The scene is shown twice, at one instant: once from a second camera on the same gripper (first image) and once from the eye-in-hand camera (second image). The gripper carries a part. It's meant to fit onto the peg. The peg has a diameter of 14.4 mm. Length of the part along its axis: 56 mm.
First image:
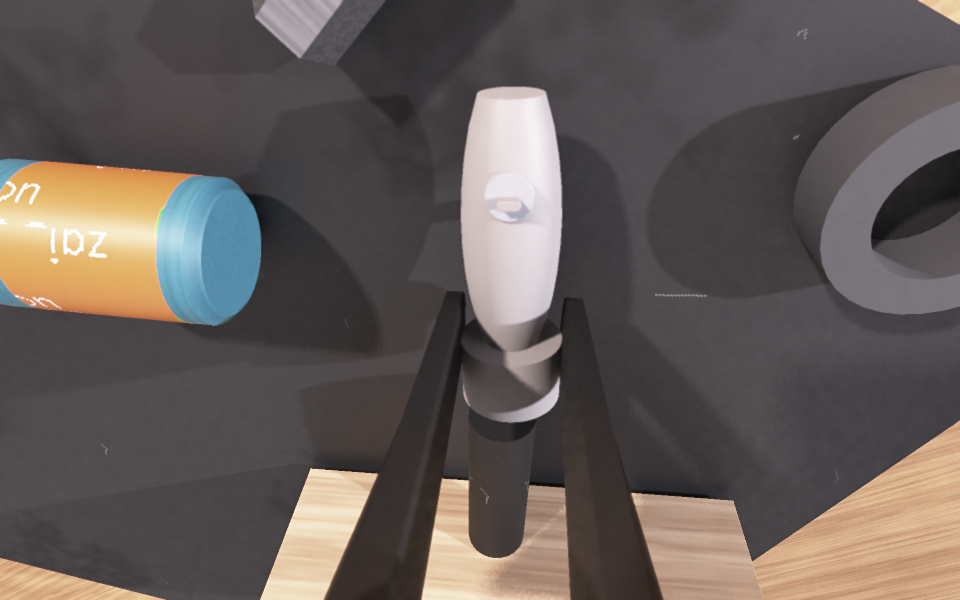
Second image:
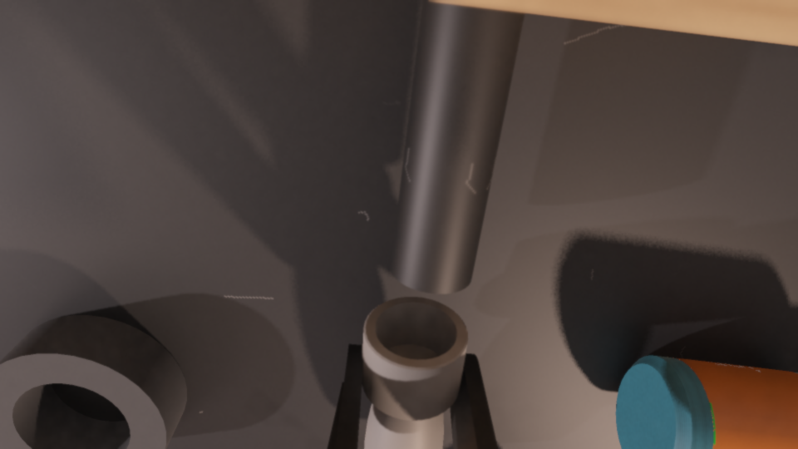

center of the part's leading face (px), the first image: [510, 390]
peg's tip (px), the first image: [502, 415]
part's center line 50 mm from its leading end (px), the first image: [511, 132]
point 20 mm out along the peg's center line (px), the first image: [506, 344]
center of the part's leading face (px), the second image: [416, 329]
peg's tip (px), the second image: [431, 271]
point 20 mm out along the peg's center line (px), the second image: [416, 361]
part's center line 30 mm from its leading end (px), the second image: [404, 436]
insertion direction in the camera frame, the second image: [0.11, -0.90, -0.43]
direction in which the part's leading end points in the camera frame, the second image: [0.06, -0.85, -0.53]
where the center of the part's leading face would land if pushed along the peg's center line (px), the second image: [423, 279]
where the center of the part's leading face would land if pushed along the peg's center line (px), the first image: [508, 426]
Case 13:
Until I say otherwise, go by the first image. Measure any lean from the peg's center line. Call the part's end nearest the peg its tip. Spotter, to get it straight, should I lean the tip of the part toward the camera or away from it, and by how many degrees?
Away from the camera, 6°
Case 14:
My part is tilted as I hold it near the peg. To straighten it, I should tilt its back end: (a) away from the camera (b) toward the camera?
b
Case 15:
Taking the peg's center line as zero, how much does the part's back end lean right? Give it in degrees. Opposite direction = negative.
-3
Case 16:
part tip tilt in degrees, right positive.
3
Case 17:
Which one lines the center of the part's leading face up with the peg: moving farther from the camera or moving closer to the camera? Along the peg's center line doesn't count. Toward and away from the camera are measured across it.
farther
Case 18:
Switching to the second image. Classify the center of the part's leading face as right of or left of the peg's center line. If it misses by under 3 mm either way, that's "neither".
neither
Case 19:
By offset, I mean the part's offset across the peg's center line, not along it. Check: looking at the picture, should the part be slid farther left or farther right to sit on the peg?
Farther right
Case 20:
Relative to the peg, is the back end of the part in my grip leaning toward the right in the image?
Yes
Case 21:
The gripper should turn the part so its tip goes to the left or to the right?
So the tip goes to the right.
